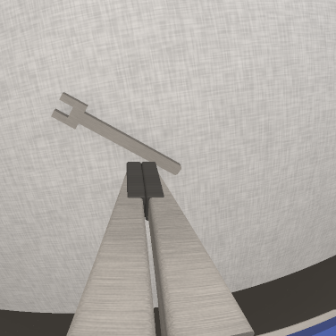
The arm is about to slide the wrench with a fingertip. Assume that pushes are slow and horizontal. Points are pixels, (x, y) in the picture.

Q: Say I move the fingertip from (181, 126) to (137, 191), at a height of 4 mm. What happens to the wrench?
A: It slides, and turns clockwise by about 35° (seen from above).
